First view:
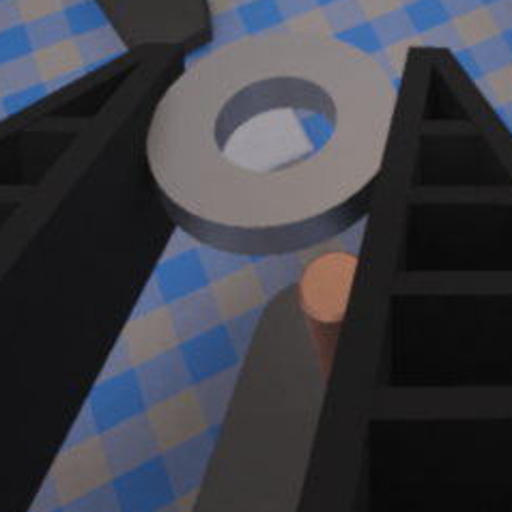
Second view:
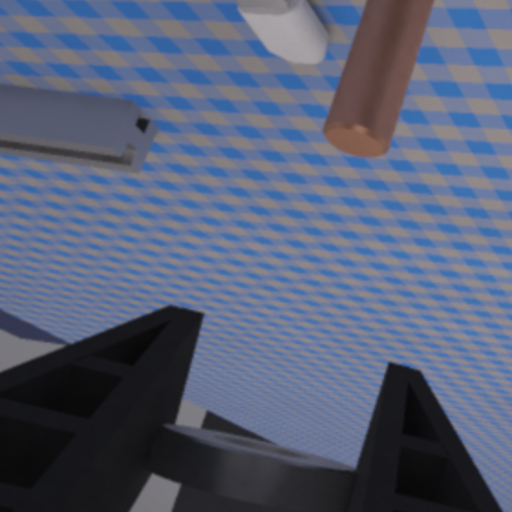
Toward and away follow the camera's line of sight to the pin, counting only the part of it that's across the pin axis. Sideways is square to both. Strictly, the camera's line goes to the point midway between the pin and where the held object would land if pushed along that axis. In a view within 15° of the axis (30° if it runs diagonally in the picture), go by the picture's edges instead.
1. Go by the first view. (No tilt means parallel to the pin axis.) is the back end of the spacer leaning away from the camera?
yes

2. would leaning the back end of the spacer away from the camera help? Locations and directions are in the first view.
no

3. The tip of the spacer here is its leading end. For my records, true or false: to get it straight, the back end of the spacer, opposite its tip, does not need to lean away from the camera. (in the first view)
True

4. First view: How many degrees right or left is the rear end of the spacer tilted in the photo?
3° right.

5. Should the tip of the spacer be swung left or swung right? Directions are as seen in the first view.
It should be swung right.

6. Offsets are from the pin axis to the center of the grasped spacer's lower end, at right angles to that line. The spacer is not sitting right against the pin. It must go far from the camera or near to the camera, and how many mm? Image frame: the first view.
Far from the camera, by 2.3 mm.

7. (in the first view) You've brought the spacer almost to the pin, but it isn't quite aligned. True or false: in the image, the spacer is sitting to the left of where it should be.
True

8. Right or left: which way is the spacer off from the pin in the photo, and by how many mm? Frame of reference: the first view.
Left, 1.6 mm

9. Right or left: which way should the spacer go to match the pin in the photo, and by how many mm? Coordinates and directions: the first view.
Right, 1.6 mm
